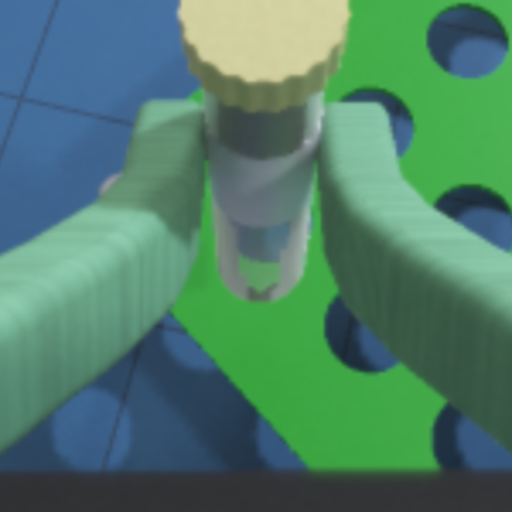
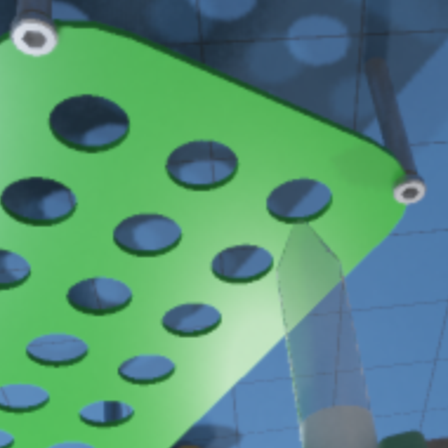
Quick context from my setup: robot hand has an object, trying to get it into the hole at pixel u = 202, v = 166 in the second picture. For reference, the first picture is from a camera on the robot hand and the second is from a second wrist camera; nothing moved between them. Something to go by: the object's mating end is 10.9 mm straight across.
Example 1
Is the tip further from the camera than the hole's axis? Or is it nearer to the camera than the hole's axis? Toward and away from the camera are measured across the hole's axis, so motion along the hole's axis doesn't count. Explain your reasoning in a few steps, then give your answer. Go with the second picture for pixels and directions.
The second picture: tip at x=300, y=225, hole at x=202, y=166
The first picture: tip at x=260, y=280, hole at x=369, y=326
Let g be the gap along the axis, d the offset away from the second picture's camera, and s the offset to the right in the second picture
s ≈ 15.2 mm
In the second picture it looks 11.3 mm out along the axis: 0.71 g + 0.7 d - 0.04 s = 11.3
In the first picture it looks 1.6 mm out along the axis: 0.25 g + 0.96 d - 0.12 s = 1.6
Solving: g = 17.8 mm, d = -1.1 mm
Answer: nearer

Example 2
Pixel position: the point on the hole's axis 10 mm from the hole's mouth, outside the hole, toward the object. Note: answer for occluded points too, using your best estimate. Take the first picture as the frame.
x=374, y=307

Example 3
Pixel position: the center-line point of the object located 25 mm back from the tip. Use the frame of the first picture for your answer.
x=261, y=218

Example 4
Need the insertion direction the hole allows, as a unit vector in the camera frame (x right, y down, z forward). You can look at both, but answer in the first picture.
[-0.05, 0.50, 0.87]

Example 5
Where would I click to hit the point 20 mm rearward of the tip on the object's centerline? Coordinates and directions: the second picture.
x=317, y=321

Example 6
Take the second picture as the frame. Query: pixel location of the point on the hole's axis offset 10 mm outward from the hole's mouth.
x=207, y=207

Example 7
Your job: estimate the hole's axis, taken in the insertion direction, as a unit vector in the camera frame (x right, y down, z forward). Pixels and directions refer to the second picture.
[-0.20, -0.81, 0.55]

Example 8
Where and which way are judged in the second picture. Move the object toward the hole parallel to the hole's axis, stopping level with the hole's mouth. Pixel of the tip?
x=286, y=151

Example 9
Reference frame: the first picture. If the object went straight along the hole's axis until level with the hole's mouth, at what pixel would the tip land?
x=260, y=316

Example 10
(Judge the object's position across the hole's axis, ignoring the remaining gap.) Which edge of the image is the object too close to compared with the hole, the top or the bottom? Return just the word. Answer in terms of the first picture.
top

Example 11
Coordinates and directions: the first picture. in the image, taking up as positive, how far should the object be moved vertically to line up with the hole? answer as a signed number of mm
-1.2 mm

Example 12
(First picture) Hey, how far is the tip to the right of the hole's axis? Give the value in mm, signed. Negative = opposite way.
-15.2

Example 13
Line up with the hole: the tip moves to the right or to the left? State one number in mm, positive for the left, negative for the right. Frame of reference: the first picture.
-15.2
